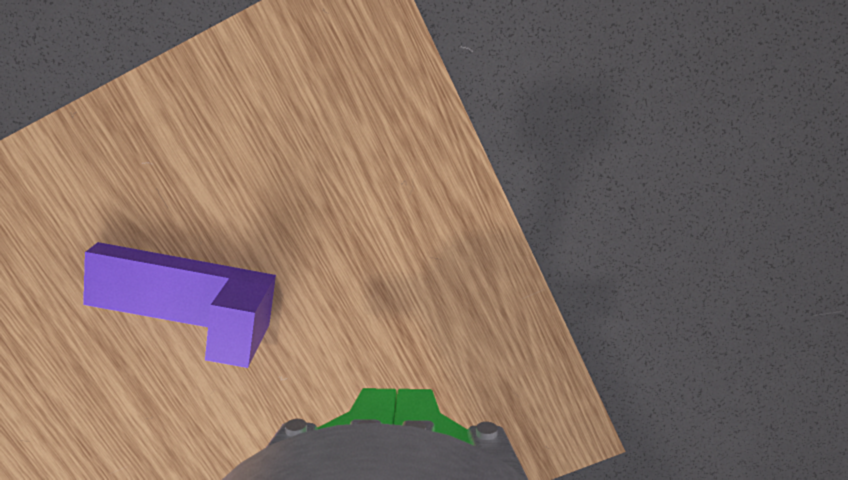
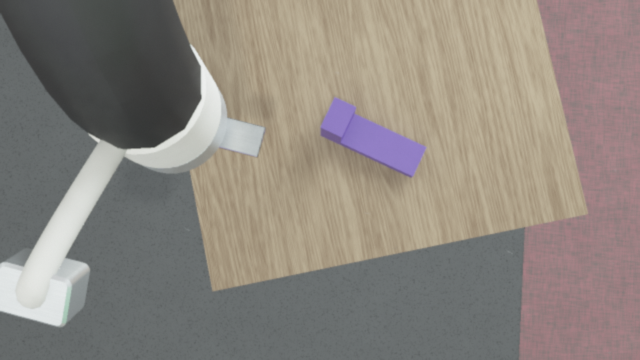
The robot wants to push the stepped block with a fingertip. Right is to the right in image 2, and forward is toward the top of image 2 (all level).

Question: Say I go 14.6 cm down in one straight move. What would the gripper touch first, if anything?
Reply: Nothing
